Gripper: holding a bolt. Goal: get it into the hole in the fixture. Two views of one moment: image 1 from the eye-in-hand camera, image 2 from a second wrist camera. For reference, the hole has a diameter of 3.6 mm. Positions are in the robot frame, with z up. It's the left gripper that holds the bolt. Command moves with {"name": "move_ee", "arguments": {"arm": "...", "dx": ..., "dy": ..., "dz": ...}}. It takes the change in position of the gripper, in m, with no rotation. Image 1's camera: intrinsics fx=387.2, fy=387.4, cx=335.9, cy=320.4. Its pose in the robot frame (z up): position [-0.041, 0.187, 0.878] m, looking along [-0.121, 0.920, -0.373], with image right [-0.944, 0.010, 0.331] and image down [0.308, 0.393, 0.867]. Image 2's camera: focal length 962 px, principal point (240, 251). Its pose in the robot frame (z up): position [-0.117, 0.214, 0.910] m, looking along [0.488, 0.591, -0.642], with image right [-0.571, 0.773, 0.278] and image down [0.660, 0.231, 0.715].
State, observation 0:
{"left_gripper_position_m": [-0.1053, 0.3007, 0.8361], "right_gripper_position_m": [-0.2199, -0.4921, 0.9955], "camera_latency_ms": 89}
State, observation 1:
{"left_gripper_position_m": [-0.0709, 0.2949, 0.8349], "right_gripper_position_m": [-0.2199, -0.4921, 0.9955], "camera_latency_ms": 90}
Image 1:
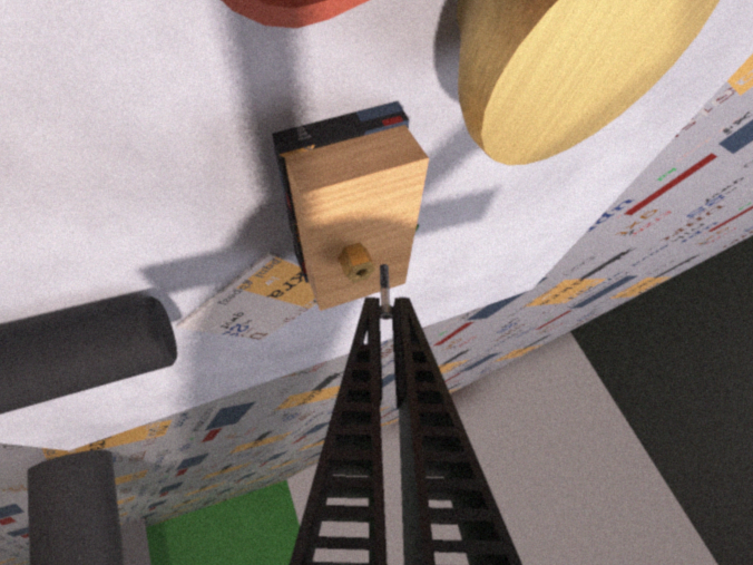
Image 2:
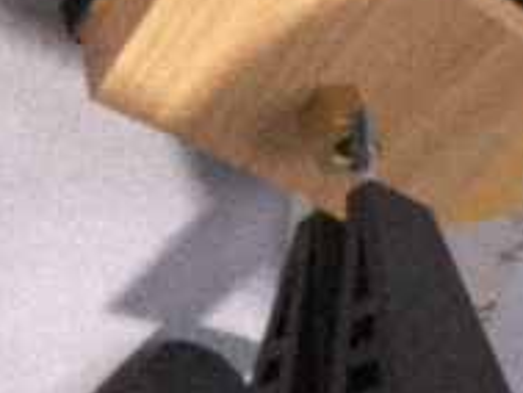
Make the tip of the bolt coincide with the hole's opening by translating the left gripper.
{"name": "move_ee", "arguments": {"arm": "left", "dx": 0.0066, "dy": 0.0049, "dz": -0.0026}}
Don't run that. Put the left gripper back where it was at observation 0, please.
{"name": "move_ee", "arguments": {"arm": "left", "dx": -0.0344, "dy": 0.0058, "dz": 0.0012}}
